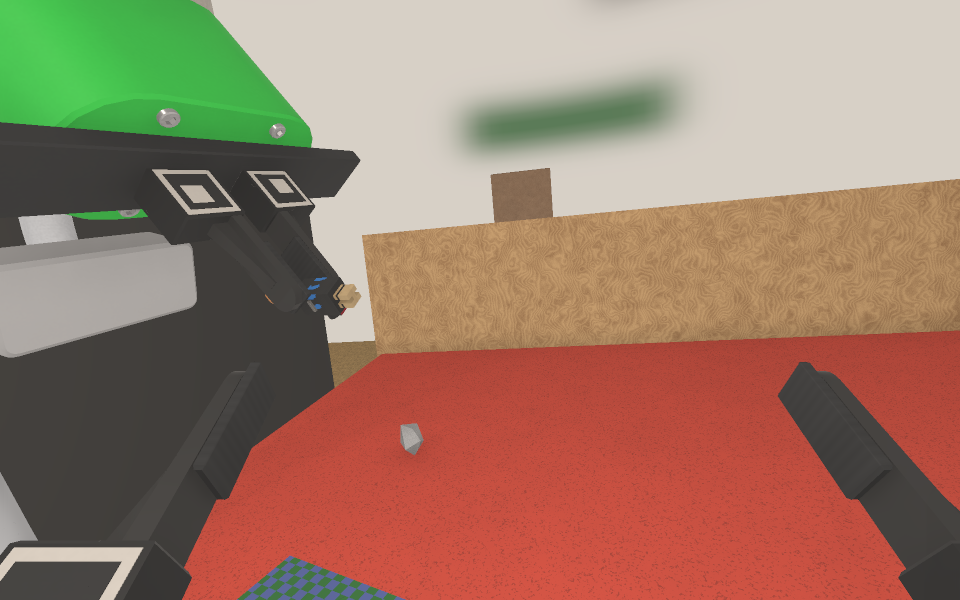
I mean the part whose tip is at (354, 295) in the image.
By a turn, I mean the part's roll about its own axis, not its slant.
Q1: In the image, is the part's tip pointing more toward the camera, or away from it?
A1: toward

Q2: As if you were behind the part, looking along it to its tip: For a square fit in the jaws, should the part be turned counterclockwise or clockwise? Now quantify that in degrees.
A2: 29° counterclockwise
